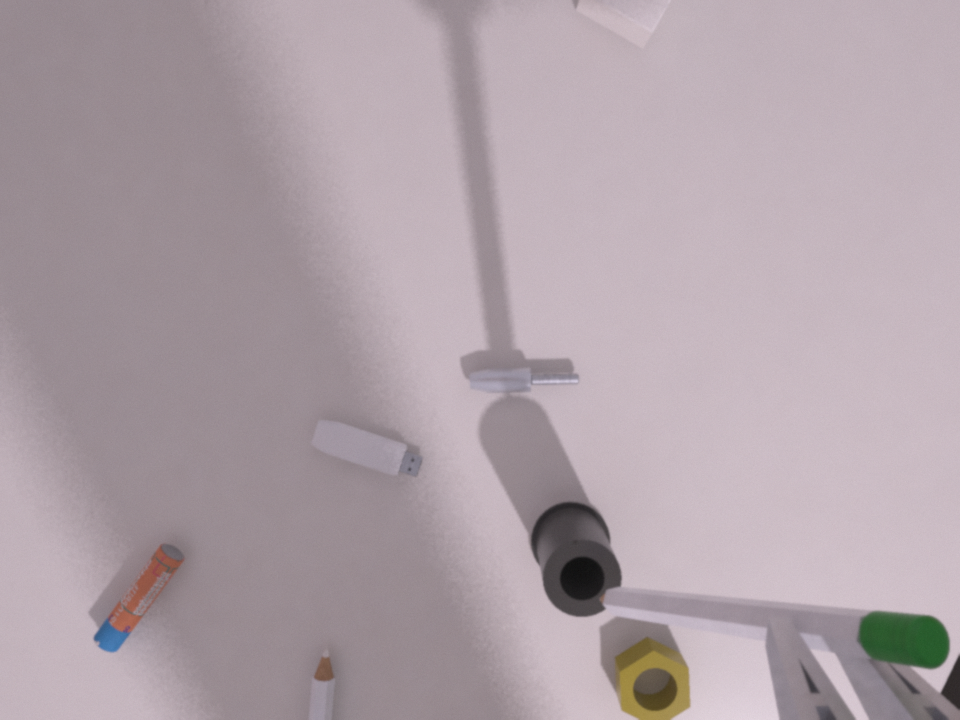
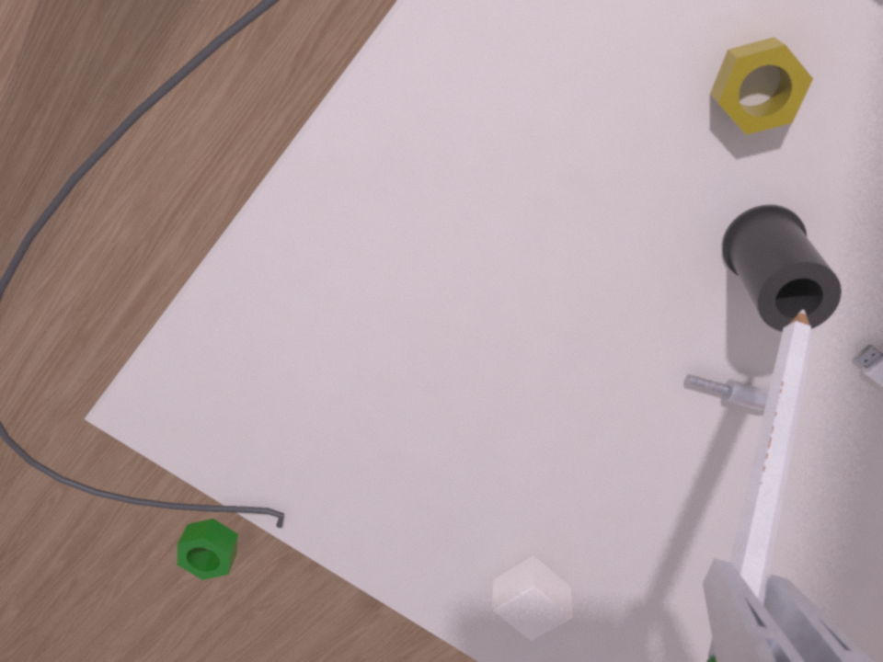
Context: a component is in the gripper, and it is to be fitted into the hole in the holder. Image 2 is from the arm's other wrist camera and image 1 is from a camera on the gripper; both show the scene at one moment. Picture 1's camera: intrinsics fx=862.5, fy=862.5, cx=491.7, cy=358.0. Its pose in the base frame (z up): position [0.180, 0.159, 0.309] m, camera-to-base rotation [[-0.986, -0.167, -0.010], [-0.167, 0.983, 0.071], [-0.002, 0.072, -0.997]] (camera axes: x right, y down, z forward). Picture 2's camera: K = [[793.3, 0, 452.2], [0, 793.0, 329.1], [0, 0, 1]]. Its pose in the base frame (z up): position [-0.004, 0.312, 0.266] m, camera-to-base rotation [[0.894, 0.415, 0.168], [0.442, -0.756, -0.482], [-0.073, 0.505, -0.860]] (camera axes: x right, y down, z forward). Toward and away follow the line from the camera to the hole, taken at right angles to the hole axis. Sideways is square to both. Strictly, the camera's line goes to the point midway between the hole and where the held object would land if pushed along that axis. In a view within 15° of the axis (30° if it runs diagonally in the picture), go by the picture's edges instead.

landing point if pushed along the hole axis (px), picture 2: [789, 289]
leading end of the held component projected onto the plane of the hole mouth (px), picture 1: [595, 583]
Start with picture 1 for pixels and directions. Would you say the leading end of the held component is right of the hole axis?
yes
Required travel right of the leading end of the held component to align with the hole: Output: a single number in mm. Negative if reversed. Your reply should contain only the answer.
-4
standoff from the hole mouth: 14 mm
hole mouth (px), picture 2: [799, 298]
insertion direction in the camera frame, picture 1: [0.00, -0.07, 1.00]
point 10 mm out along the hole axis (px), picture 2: [808, 313]
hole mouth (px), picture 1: [582, 578]
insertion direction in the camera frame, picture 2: [0.07, -0.51, 0.86]
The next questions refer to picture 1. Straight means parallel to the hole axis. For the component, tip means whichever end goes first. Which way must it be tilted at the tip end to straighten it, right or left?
right
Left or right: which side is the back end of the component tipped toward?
Right
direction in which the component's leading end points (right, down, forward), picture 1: [-0.29, 0.21, 0.94]
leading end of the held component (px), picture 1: [600, 599]
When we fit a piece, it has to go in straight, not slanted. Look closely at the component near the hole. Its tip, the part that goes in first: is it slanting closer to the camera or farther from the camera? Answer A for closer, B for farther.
B
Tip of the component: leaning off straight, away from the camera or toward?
Away
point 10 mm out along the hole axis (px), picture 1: [585, 588]
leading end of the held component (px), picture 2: [802, 311]
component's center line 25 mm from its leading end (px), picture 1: [636, 603]
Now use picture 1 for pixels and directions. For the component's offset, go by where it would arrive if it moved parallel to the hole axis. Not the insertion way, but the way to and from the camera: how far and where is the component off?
3 mm too far from the camera
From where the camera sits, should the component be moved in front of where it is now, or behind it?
in front
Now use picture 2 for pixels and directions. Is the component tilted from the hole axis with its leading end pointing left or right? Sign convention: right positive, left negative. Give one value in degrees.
23
